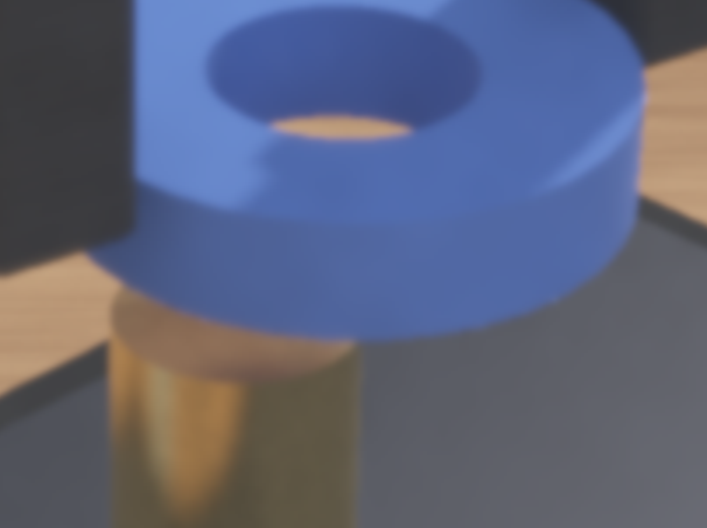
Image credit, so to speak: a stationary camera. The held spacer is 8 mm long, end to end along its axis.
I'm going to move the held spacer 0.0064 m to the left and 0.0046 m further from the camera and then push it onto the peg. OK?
Yes. It's already straight, so go ahead.
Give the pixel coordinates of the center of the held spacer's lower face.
(339,184)
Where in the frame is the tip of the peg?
(235,314)
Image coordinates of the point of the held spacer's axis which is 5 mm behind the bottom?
(341,115)
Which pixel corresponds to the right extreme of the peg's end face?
(363,318)
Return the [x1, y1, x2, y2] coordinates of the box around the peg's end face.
[110, 250, 362, 382]
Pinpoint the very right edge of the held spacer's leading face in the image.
(636,192)
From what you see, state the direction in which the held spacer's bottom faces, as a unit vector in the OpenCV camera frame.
[0.04, 0.88, 0.47]
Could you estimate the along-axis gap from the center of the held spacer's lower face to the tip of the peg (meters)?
0.0127 m
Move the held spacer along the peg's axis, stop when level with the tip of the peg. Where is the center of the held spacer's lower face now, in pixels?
(334,355)
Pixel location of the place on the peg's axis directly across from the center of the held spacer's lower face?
(238,145)
